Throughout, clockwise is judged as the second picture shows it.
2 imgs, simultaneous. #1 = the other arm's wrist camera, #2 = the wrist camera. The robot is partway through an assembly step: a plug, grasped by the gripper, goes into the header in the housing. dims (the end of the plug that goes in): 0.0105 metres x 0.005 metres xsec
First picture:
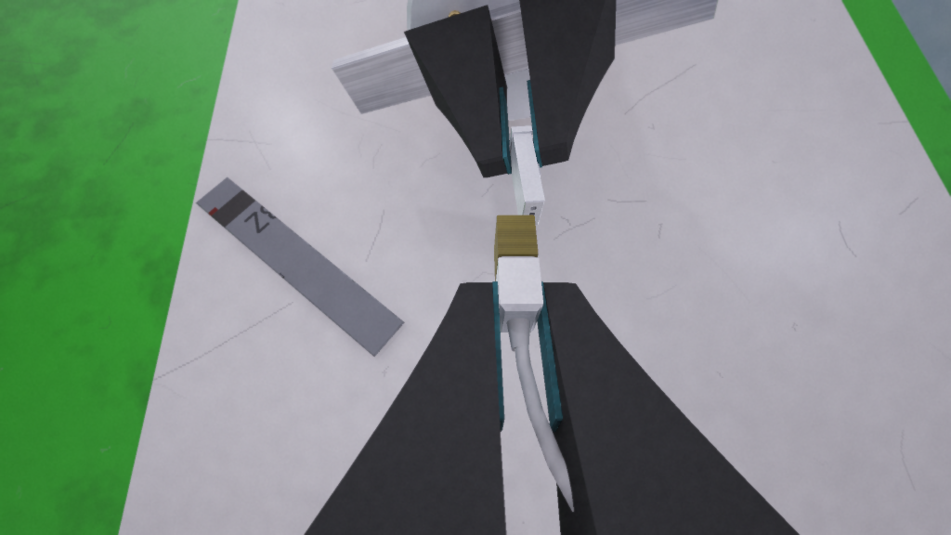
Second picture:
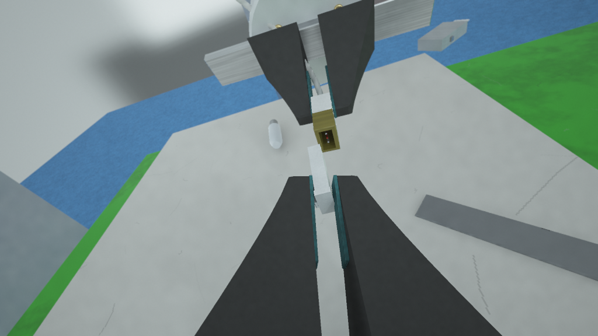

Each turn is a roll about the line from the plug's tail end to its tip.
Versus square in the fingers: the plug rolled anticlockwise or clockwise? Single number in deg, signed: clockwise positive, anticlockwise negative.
-17
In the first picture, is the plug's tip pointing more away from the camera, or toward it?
toward
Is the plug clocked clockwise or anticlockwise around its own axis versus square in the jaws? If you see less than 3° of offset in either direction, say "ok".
anticlockwise
